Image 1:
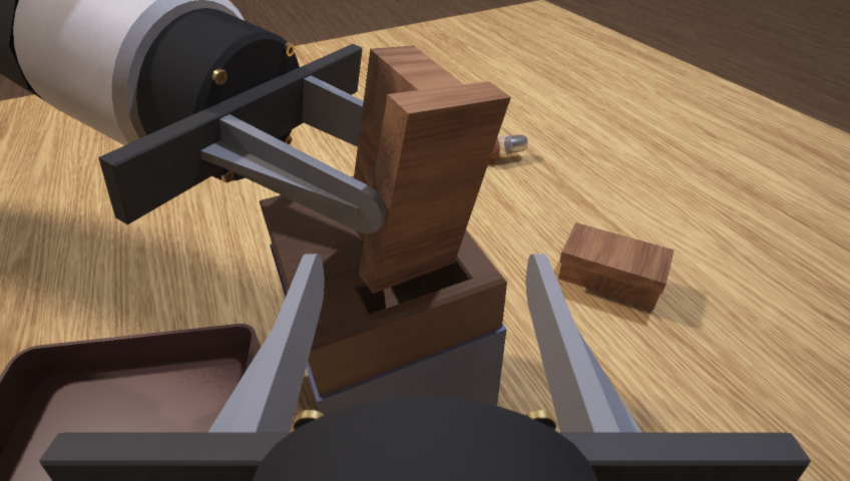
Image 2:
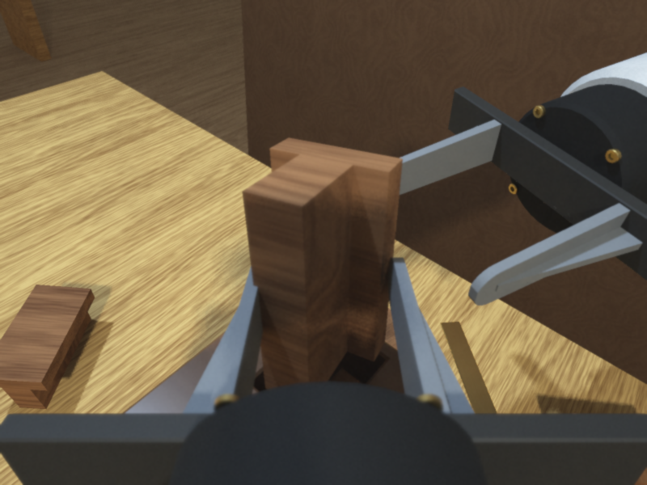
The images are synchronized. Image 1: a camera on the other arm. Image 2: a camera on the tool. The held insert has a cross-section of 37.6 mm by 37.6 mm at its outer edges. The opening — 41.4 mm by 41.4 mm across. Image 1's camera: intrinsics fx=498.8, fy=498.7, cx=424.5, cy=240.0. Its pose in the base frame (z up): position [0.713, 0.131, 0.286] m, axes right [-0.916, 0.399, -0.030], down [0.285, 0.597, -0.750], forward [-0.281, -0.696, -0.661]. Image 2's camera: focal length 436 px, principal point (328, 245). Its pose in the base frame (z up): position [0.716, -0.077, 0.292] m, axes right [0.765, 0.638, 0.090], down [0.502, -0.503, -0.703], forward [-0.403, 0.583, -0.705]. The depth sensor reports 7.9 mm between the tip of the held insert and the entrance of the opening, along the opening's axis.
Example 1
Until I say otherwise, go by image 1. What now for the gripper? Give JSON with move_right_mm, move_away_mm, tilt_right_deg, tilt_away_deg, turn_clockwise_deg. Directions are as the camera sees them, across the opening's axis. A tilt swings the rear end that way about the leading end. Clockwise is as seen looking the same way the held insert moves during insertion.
{"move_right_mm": 3.9, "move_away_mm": -0.6, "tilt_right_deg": -13, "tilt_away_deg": 2, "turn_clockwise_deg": 12}
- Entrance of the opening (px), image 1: (400, 260)
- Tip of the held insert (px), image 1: (389, 245)
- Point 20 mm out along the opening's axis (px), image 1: (397, 221)
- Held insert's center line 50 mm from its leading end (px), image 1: (412, 136)
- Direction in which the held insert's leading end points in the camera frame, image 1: [-0.20, 0.72, 0.66]
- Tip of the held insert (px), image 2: (315, 358)
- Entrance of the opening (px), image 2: (310, 361)
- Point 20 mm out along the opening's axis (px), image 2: (313, 330)
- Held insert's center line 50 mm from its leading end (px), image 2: (312, 239)
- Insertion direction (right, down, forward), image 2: [-0.09, 0.70, 0.71]
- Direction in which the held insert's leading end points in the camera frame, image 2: [0.00, 0.84, 0.54]
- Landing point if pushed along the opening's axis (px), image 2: (314, 370)
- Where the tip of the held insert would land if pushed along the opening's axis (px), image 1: (391, 259)
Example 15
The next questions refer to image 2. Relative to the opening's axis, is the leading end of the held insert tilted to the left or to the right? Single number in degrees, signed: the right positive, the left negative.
6.1
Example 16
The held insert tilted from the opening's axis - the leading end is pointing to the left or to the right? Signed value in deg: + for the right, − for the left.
6.1
